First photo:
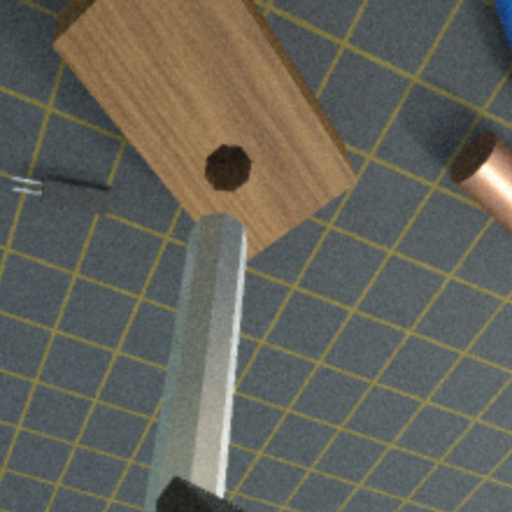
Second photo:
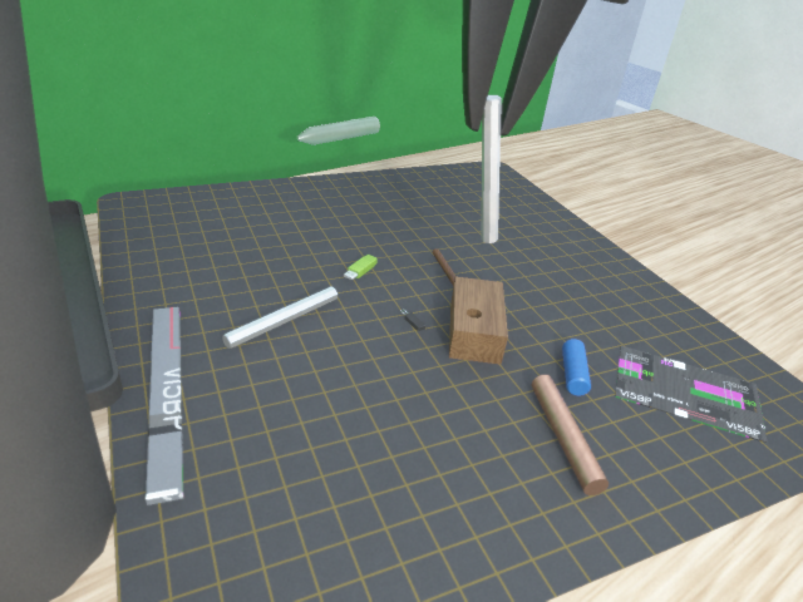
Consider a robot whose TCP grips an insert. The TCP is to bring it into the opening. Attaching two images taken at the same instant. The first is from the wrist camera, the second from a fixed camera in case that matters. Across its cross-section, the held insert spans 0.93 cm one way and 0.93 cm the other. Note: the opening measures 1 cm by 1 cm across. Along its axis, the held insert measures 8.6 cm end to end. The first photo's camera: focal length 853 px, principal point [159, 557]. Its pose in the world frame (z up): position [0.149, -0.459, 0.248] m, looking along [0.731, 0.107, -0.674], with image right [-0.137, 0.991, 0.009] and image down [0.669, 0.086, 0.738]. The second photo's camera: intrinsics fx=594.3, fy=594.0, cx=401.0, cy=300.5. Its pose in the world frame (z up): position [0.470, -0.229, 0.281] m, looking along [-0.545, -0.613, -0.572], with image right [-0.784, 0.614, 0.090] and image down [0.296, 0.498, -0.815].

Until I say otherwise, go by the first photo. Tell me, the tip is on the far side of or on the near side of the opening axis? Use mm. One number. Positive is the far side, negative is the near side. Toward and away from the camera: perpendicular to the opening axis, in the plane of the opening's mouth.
-10

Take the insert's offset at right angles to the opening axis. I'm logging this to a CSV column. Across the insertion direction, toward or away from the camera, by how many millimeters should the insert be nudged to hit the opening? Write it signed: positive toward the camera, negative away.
-10

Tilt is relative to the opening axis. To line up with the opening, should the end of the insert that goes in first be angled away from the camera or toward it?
away

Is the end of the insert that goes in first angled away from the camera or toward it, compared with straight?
toward

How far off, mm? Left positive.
3 mm

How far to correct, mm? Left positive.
-3 mm

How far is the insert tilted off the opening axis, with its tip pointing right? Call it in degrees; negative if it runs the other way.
8
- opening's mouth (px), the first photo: [228, 168]
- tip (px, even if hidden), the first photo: [218, 236]
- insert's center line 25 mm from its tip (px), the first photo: [206, 329]
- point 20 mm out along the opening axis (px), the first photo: [234, 211]
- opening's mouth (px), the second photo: [474, 313]
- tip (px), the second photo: [489, 240]
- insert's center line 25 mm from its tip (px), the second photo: [490, 202]
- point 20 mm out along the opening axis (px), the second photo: [479, 287]
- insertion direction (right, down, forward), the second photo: [-0.09, 0.82, 0.57]
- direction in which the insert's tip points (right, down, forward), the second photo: [0.07, 0.82, 0.56]
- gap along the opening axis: 49 mm
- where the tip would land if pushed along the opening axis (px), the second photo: [476, 304]
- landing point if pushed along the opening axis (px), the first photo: [205, 124]
